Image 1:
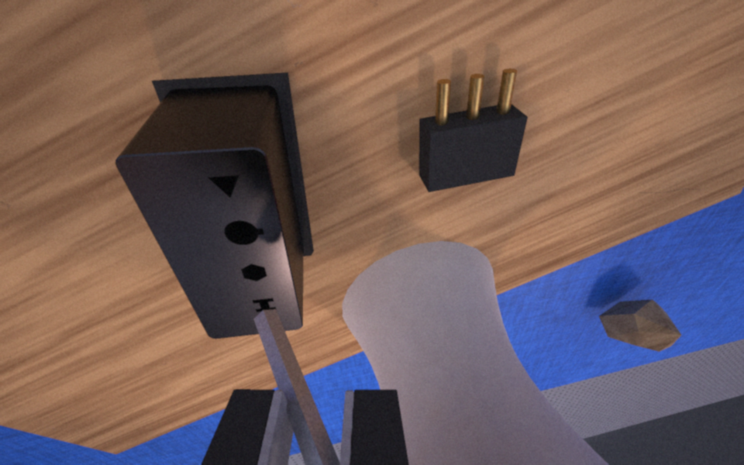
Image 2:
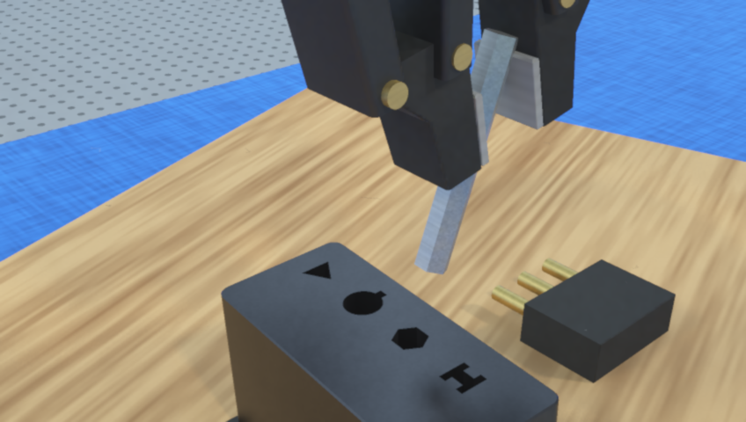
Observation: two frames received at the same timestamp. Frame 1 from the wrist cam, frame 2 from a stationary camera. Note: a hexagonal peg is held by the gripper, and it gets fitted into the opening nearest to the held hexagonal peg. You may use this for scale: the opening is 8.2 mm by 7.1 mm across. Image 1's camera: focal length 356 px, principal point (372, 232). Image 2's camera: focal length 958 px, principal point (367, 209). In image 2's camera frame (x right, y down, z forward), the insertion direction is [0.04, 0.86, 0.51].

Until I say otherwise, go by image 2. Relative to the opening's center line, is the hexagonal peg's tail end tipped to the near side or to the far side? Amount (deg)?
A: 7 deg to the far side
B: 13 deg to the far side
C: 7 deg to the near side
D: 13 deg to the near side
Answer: B
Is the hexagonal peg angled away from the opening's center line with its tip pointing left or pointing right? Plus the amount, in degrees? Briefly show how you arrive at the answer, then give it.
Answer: Tip at (430, 266)
30 mm back along its center line: (472, 128)
If it were straight, that would be at (430, 135)
The difference has a component of 43.7 px right
At about 5.22 px/mm, that's 43.7 / 5.22 = 8.4 mm
Its tail end leans asin(8.4 / 30) = 16° that way, so its tip points left
Answer: 16 deg left
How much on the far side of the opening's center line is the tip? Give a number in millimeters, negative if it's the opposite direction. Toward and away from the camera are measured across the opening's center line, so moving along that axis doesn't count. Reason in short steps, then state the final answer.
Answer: Image 2: tip at (430, 266), opening at (410, 338)
Image 1: tip at (266, 317), opening at (254, 272)
Let g be the gap along the axis, d the offset away from image 2's camera, and s the offset to the right in image 2
s ≈ 4.4 mm
In image 2 it looks 14.4 mm out along the axis: 0.78 g + 0.62 d - 0.01 s = 14.4
In image 1 it looks 12.0 mm out along the axis: 0.74 g - 0.62 d + 0.26 s = 12.0
Solving: g = 16.6 mm, d = 2.4 mm
Answer: 2.4
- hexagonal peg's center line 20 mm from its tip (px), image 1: (290, 379)
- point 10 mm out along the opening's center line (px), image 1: (250, 298)
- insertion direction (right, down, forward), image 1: [-0.14, -0.66, 0.74]
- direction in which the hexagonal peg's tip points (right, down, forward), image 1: [-0.48, -0.59, 0.65]
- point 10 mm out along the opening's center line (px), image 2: (409, 299)
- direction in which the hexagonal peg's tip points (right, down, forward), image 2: [-0.26, 0.92, 0.30]
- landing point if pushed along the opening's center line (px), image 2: (430, 331)
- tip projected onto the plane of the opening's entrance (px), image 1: (270, 273)
